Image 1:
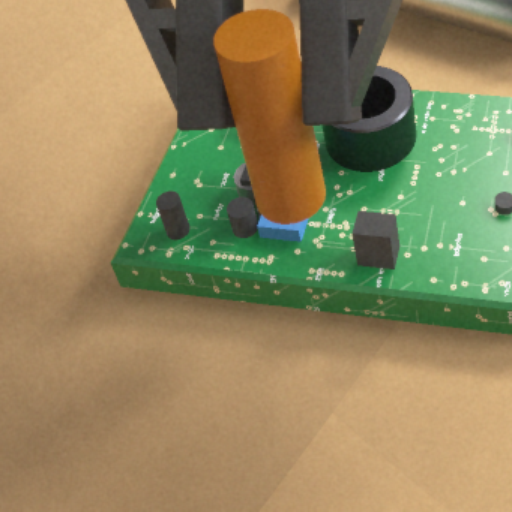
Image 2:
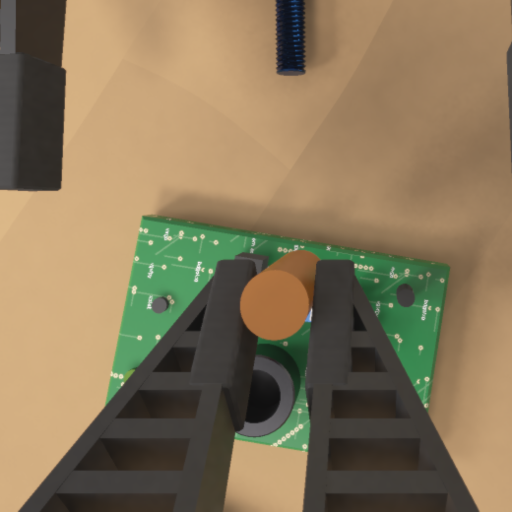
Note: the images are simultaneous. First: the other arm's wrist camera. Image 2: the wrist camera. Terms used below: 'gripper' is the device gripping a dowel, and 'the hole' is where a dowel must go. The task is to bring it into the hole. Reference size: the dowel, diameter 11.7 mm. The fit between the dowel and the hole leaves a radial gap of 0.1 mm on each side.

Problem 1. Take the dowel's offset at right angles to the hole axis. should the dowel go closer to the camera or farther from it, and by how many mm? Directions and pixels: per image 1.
farther from the camera, 25 mm

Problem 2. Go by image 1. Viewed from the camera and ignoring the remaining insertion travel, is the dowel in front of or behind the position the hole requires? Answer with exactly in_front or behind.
in_front
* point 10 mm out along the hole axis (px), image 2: (245, 411)
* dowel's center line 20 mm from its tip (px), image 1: (271, 112)
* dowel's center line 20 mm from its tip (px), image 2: (287, 290)

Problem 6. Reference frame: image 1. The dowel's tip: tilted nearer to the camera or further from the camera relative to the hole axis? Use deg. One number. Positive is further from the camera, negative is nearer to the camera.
0

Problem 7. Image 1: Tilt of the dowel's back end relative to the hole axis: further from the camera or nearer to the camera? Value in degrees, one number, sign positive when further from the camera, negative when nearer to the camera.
0
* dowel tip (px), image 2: (300, 276)
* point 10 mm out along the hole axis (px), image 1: (359, 58)
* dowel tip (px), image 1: (291, 196)
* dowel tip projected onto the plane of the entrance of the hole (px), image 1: (295, 213)
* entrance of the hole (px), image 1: (365, 96)
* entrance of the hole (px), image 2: (254, 396)
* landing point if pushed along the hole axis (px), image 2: (302, 273)

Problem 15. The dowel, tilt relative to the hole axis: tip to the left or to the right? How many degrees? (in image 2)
0 degrees
